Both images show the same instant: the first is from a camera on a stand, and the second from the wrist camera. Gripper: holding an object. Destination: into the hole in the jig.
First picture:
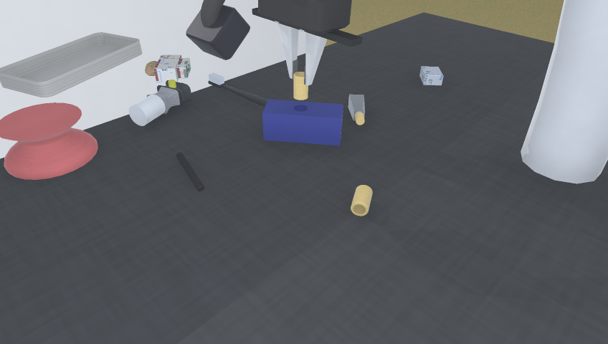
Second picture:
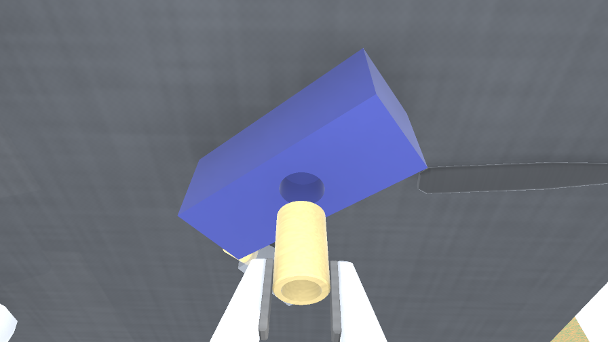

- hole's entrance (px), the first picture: (300, 108)
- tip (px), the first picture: (300, 97)
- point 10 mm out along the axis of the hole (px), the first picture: (300, 99)
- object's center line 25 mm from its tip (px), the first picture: (301, 74)
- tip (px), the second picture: (301, 217)
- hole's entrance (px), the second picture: (301, 189)
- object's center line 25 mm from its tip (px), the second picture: (301, 290)
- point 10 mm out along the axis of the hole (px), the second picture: (301, 210)
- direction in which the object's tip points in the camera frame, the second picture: [0.00, -0.66, 0.75]
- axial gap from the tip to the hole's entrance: 12.9 mm
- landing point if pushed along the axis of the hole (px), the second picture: (302, 189)
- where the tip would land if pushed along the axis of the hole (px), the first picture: (300, 108)
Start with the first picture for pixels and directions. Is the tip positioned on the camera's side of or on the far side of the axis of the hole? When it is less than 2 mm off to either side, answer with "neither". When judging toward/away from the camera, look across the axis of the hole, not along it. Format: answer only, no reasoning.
neither
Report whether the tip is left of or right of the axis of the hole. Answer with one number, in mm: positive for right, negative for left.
0.0
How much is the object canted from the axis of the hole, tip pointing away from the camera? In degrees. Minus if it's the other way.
-2.1
